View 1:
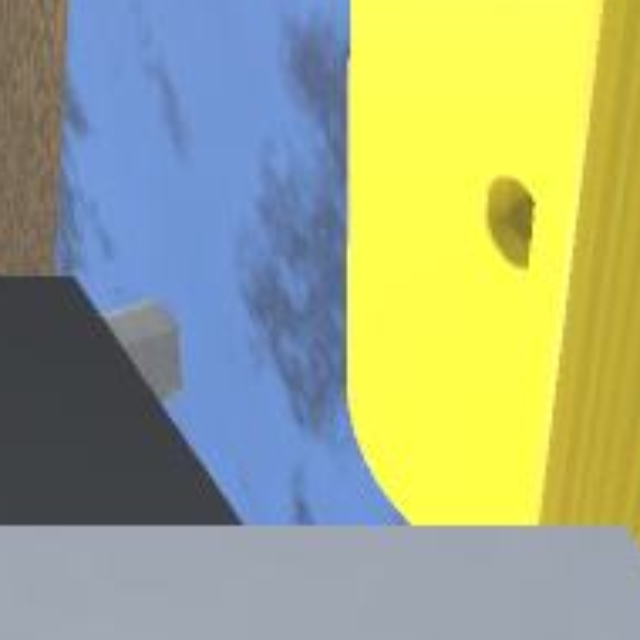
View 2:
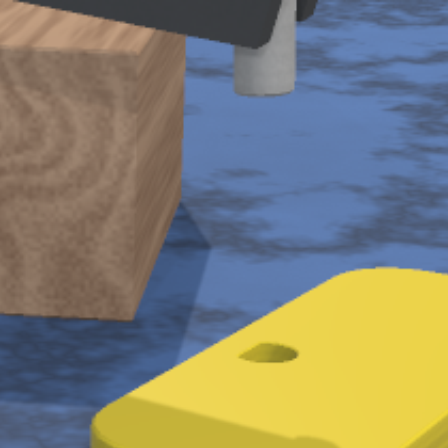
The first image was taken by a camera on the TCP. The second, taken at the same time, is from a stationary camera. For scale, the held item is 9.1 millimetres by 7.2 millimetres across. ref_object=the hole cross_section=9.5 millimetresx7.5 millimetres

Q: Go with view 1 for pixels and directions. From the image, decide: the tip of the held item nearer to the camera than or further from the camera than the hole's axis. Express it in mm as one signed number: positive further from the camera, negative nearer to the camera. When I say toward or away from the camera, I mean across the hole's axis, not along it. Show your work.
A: View 1: tip at (169, 346), hole at (512, 223)
View 2: tip at (262, 91), hole at (265, 352)
Let g be the gap along the axis, d the offset away from view 1's camera, and s the offset downward in view 1
s ≈ 1.4 mm
In view 1 it looks 31.2 mm out along the axis: 0.85 g + 0.52 d = 31.2
In view 2 it looks -2.4 mm across the axis (right is positive): 0.98 d - 0.22 s = -2.4
Solving: g = 38.0 mm, d = -2.1 mm
So: -2.1

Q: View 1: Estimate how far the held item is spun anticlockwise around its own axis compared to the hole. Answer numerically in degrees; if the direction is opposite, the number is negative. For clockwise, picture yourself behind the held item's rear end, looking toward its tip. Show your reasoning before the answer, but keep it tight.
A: Across its tip, its midline runs from (167, 309) to (172, 381)
Matched to the hole, that would run from (167, 309) to (172, 381)
So it's rolled about 0°
So: 0

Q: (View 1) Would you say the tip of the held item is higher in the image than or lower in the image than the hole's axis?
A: lower

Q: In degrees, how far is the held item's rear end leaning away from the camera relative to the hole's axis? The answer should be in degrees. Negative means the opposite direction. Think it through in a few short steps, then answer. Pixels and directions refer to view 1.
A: Tip at (169, 346)
10 mm back along its center line: (68, 379)
If it were straight, that would be at (67, 378)
The difference has a component of 0.9 px nearer to the camera
At about 2.32 px/mm, that's 0.9 / 2.32 = 0.4 mm
Its rear end leans asin(0.4 / 10) = 2° that way, so its tip points further from the camera
So: -2

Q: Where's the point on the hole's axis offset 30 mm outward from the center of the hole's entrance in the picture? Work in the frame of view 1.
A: (235, 309)

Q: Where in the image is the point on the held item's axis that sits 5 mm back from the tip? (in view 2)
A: (262, 55)

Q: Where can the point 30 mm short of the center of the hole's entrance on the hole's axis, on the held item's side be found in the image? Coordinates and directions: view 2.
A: (276, 149)

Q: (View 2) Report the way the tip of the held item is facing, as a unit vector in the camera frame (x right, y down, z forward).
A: [0.02, 0.92, 0.39]

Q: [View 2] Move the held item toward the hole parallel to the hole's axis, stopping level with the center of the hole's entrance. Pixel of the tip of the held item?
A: (249, 349)

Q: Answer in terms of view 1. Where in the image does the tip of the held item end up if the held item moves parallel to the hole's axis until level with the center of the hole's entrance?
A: (528, 233)
